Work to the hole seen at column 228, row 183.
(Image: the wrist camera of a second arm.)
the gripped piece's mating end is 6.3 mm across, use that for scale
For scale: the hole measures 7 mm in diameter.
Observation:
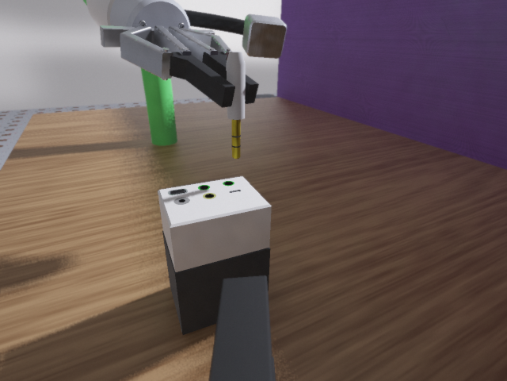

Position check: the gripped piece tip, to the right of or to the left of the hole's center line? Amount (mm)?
right, 6.2 mm
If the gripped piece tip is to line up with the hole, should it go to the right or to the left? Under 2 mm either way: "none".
left
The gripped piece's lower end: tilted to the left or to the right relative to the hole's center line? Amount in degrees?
0 degrees
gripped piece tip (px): (236, 157)
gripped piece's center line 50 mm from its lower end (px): (235, 87)
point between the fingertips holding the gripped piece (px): (240, 95)
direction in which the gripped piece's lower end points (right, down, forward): [-0.03, 0.89, 0.45]
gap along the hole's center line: 20.5 mm
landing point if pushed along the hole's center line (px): (236, 182)
